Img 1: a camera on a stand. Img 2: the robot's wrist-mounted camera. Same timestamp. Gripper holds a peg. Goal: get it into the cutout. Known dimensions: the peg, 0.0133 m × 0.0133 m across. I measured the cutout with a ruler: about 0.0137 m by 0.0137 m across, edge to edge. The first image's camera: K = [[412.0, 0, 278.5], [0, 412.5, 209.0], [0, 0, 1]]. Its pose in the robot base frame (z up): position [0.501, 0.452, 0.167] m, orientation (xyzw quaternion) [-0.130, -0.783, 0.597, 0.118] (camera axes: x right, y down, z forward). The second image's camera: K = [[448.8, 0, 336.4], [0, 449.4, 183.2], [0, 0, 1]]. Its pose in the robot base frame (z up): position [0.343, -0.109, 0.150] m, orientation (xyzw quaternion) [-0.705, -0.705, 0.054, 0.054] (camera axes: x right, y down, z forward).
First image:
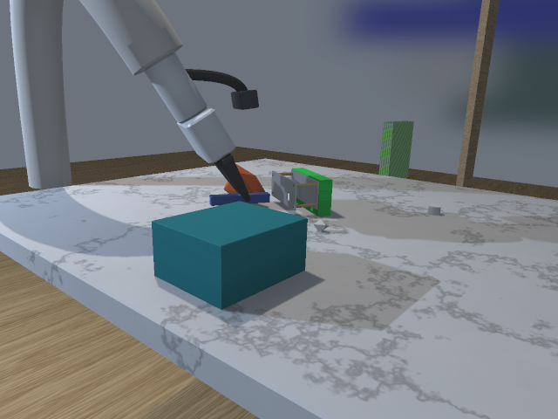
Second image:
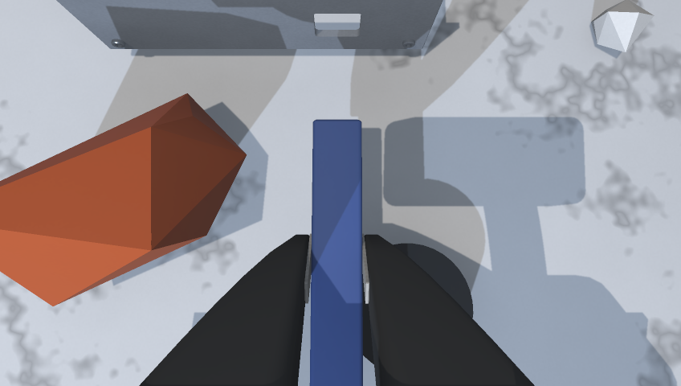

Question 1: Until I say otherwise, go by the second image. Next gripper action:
It's lined up and straight, so slide it straight in.
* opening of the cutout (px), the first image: [287, 196]
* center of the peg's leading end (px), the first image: [268, 197]
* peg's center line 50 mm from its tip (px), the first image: [235, 199]
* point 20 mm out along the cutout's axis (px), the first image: [275, 196]
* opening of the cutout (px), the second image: [337, 25]
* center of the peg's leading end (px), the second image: [337, 125]
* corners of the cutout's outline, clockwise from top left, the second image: [312, 13], [361, 13], [359, 36], [315, 36]
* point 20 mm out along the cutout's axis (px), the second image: [337, 90]
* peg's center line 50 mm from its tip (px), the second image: [336, 306]
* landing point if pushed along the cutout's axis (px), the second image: [337, 25]
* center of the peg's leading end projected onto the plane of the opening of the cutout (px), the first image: [287, 196]
